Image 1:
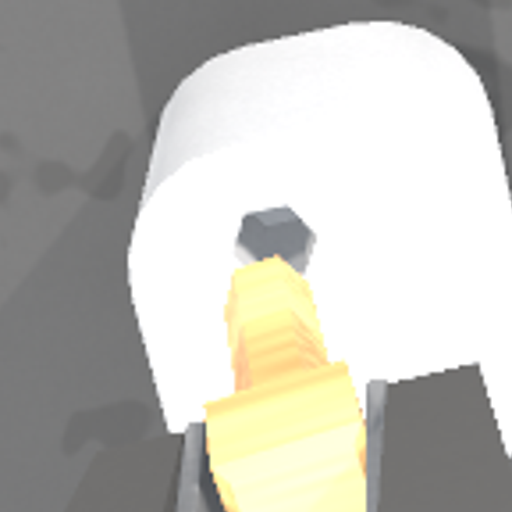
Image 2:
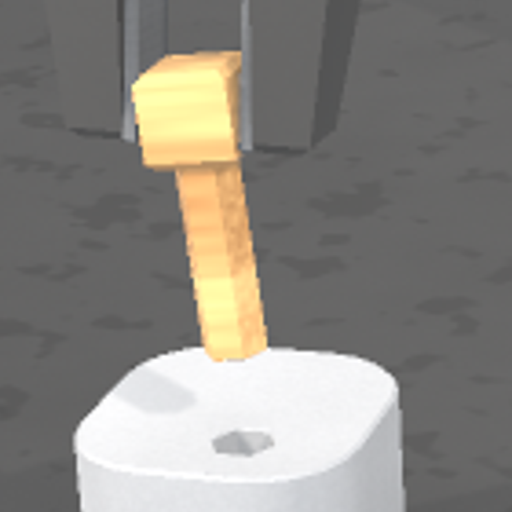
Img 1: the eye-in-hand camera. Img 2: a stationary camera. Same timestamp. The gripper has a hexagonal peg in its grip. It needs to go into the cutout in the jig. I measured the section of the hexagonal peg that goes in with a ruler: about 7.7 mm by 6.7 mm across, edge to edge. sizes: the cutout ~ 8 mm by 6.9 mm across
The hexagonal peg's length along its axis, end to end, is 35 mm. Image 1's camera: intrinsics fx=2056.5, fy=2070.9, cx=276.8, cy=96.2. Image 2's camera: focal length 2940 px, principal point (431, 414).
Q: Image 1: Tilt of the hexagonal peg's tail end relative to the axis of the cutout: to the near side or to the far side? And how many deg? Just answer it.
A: far side, 1°
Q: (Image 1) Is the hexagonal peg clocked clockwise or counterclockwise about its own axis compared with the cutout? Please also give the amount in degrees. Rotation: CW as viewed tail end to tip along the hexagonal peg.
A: counterclockwise, 4°
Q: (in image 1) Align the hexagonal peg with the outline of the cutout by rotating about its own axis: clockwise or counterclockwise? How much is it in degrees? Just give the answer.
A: clockwise, 4°
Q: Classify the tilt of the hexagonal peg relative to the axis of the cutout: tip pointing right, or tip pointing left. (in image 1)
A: left
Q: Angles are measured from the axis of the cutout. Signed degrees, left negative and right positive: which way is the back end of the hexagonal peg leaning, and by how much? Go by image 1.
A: +7°
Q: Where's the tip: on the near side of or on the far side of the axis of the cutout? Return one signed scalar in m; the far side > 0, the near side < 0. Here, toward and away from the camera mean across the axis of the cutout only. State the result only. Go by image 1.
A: -0.0005
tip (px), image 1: (266, 295)
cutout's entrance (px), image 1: (274, 245)
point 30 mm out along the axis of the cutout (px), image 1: (263, 401)
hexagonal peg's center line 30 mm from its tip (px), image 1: (303, 481)
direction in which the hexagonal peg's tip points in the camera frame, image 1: [-0.09, -0.35, 0.93]
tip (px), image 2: (236, 351)
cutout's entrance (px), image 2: (242, 441)
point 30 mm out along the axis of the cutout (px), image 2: (226, 204)
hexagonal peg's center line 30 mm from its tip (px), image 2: (197, 102)
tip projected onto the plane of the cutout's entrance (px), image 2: (243, 444)
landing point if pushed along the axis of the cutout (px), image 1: (270, 240)
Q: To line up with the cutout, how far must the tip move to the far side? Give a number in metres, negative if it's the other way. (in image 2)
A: 0.0006
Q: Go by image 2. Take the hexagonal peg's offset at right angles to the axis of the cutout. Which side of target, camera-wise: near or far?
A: Near.
